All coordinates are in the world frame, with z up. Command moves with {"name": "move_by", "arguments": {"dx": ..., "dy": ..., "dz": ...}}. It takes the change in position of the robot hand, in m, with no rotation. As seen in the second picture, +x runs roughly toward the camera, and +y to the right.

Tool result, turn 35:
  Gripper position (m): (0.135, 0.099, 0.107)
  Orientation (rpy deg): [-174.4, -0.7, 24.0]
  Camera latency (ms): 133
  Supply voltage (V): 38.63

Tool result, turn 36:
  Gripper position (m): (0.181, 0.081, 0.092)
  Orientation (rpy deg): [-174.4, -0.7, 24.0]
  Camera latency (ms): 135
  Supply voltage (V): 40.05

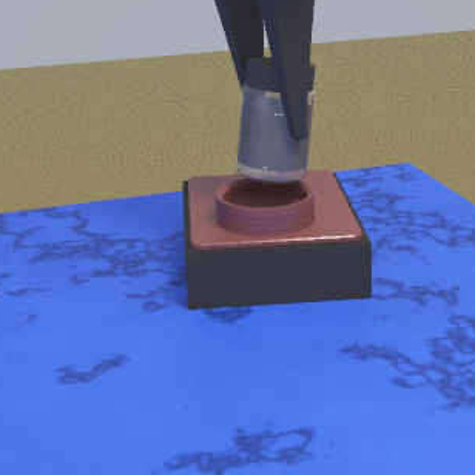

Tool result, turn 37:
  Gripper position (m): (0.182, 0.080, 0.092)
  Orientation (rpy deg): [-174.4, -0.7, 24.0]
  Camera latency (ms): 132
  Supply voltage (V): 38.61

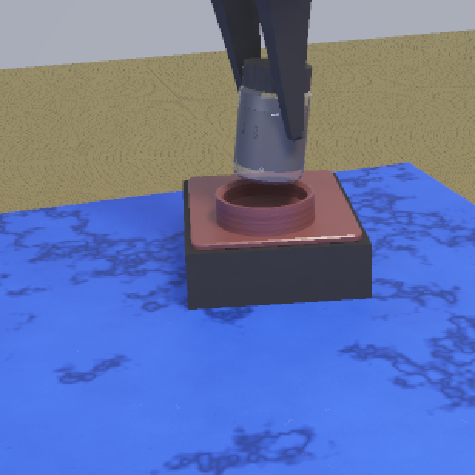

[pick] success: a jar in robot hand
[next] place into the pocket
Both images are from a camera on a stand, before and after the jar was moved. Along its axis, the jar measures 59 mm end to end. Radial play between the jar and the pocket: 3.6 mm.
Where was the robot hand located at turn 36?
(0.181, 0.081, 0.092)

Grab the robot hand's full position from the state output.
(0.182, 0.080, 0.092)
